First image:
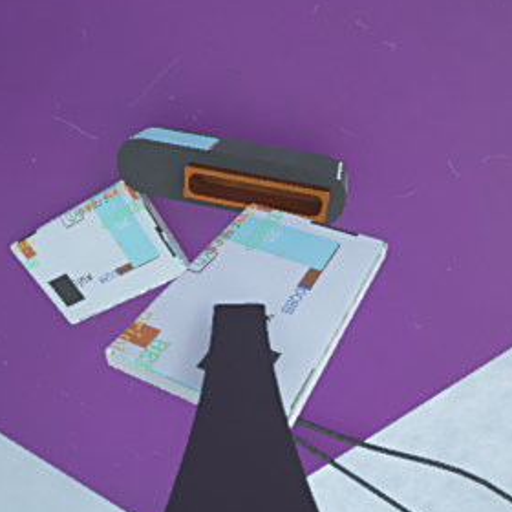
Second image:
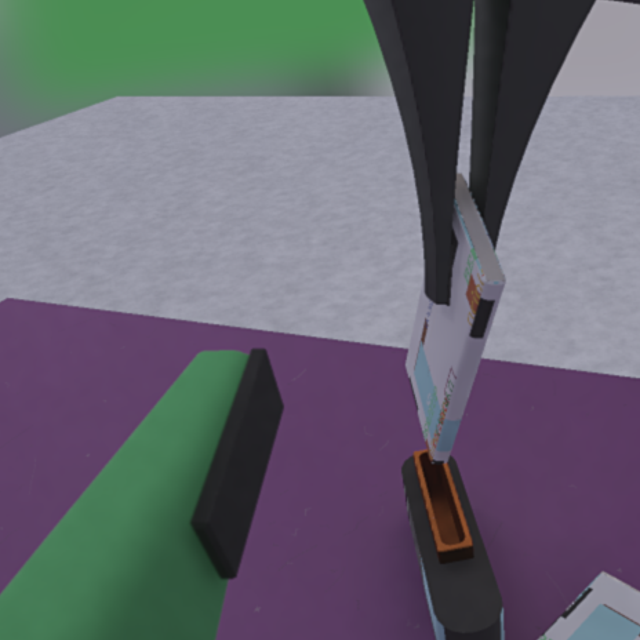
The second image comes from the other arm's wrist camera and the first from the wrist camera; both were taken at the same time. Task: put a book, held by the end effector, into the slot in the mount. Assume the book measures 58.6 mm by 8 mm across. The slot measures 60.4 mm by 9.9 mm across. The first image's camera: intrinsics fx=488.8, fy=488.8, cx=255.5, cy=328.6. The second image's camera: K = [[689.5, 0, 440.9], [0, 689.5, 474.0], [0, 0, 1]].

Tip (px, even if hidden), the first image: (314,229)
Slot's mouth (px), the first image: (254,195)
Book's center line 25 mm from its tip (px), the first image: (288,263)
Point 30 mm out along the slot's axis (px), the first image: (240,219)
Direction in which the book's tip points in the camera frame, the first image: [0.46, -0.63, 0.63]
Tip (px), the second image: (425,410)
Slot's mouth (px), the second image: (440,494)
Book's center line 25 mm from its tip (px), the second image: (436,369)
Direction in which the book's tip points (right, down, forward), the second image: [-0.19, 0.59, 0.79]
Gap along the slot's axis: 23 mm
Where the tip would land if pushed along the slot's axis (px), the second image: (430,452)
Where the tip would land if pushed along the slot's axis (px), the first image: (318,209)
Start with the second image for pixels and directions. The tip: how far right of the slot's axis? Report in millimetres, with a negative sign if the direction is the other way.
-2
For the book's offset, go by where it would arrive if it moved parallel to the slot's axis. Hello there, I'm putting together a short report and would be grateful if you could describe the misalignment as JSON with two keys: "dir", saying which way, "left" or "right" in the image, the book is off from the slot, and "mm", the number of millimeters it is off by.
{"dir": "left", "mm": 2}
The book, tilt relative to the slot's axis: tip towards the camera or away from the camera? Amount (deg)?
15 deg away
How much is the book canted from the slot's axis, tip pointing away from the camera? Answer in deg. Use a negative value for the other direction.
15
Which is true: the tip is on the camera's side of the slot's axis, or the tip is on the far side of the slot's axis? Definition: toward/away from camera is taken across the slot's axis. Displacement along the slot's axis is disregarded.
Far side
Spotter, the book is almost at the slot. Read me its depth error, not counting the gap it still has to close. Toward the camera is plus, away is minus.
-29 mm
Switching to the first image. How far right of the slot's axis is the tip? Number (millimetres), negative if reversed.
28
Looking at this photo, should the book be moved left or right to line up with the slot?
It should be moved left.
